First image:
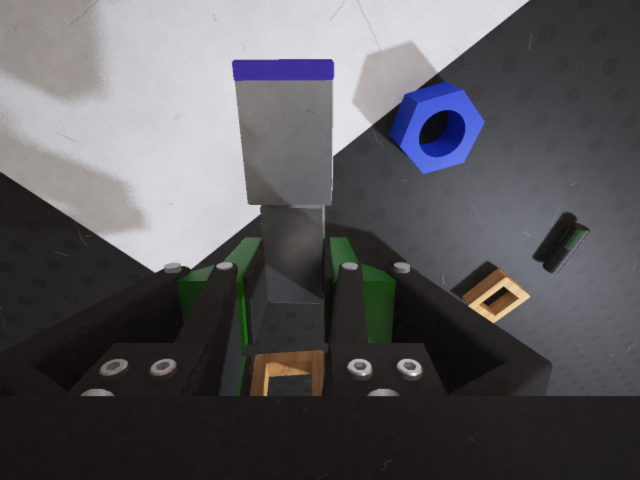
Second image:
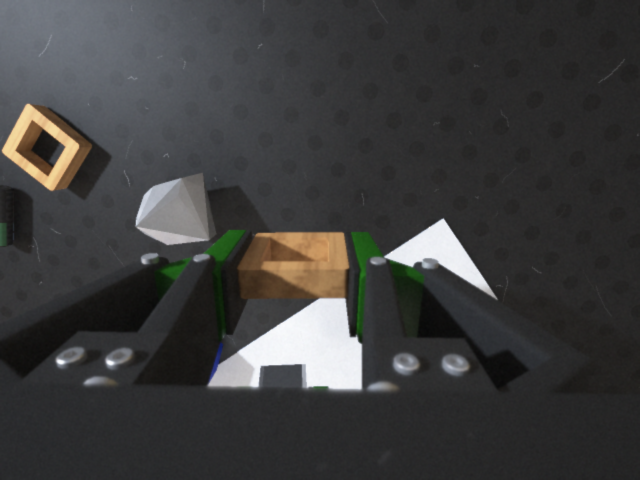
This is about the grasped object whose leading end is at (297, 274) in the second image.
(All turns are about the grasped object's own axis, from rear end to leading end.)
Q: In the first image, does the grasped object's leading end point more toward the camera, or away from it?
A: toward
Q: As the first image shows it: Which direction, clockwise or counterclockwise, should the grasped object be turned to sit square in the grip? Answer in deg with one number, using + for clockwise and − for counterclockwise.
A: 0
